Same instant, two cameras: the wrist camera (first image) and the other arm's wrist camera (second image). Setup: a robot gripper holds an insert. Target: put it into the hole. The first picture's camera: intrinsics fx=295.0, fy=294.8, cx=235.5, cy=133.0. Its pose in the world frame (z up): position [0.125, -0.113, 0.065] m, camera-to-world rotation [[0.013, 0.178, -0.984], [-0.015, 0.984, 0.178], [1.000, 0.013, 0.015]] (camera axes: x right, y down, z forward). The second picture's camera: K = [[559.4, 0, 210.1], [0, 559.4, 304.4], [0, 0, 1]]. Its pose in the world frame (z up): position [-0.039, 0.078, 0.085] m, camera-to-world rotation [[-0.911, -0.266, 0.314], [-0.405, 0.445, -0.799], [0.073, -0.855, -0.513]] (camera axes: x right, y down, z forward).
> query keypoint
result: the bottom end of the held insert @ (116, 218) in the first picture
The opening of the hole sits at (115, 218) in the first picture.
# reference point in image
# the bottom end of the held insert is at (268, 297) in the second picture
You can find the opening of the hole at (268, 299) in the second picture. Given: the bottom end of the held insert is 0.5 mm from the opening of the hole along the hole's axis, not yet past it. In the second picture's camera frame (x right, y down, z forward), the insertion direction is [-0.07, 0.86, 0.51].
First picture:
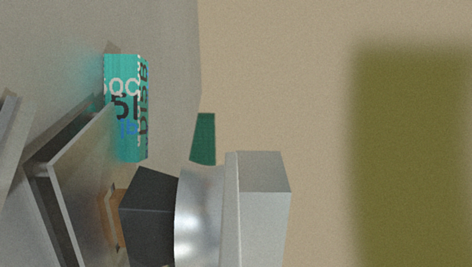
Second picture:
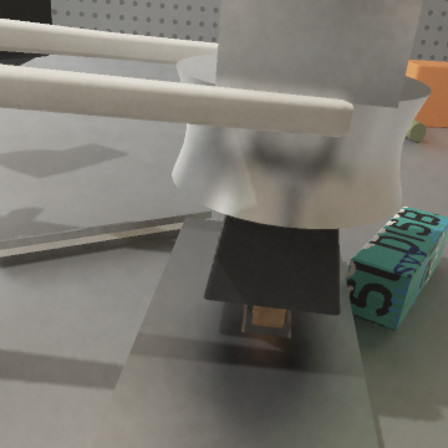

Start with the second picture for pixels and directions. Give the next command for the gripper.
It's lined up and straight, so push it straight in.
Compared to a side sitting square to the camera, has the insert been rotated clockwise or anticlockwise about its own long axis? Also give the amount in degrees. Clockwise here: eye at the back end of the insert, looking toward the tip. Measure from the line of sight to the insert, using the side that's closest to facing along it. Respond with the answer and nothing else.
3 degrees anticlockwise
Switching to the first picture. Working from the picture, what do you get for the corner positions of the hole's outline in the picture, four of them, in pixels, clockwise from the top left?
(113, 183), (124, 235), (117, 252), (104, 198)
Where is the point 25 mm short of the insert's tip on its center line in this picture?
(169, 219)
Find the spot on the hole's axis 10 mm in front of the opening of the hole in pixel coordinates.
(136, 218)
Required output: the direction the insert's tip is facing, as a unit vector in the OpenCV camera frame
[-1.00, -0.01, -0.02]
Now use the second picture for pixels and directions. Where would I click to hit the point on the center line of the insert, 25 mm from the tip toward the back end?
(281, 209)
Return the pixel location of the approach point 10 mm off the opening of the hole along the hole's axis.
(273, 266)
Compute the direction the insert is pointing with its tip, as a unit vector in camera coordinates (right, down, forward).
[-0.07, 0.86, 0.51]
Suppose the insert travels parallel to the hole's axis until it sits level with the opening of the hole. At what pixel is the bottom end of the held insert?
(268, 299)
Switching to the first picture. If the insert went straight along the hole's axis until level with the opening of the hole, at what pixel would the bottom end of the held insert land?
(115, 218)
